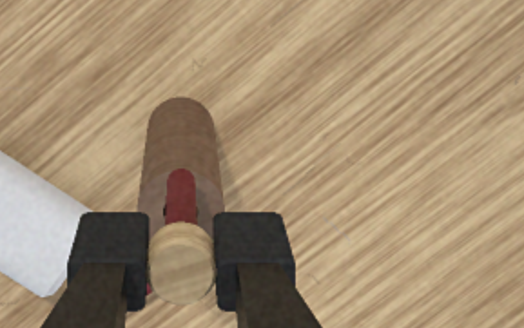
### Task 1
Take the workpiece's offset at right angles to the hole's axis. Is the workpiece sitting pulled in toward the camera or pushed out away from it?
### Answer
Pulled in toward the camera, 8.5 mm.
